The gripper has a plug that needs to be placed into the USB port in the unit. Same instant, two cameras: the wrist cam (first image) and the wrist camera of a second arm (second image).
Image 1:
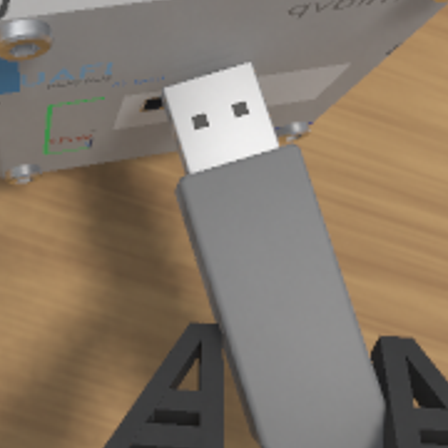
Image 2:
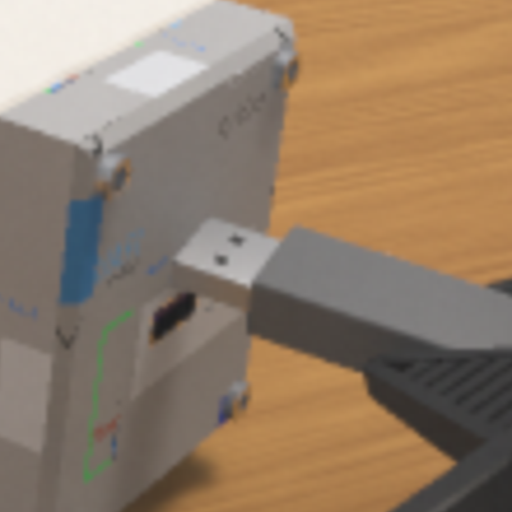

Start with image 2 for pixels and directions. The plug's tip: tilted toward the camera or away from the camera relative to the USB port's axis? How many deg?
Toward, 7 degrees
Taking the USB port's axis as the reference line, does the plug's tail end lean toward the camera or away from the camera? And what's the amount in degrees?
Away, 7 degrees
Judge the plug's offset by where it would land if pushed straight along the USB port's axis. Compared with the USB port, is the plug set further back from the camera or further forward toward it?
Further forward
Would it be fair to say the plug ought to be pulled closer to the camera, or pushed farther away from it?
pushed
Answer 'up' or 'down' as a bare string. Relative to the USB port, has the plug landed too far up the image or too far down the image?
up
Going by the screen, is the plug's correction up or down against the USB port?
The correction is down on the screen.
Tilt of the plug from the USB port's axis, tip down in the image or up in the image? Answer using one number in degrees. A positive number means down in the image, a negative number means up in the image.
1
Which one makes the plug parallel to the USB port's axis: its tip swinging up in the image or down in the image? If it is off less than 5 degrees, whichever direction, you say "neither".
neither
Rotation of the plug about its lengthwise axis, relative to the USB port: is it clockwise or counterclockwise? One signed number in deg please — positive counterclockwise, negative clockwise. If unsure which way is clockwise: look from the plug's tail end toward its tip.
8
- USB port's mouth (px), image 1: (187, 98)
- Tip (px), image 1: (205, 78)
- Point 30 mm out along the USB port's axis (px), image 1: (232, 306)
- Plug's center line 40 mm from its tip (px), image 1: (301, 378)
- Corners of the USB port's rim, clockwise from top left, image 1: (146, 98), (234, 86), (225, 98), (141, 111)
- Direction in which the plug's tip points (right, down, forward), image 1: [-0.29, -0.95, 0.11]
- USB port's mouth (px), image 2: (174, 313)
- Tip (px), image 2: (188, 250)
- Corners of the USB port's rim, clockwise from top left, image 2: (153, 313), (198, 280), (194, 312), (149, 346)
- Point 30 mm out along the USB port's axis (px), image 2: (367, 384)
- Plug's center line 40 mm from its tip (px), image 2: (463, 343)
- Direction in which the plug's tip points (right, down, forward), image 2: [-0.83, -0.27, 0.48]
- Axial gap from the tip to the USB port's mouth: 0.9 mm
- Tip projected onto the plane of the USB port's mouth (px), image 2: (183, 248)
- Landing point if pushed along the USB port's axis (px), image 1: (203, 72)
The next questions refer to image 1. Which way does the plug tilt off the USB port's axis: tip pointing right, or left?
Left
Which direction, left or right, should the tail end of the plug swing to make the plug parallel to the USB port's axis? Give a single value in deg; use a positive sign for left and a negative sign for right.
5
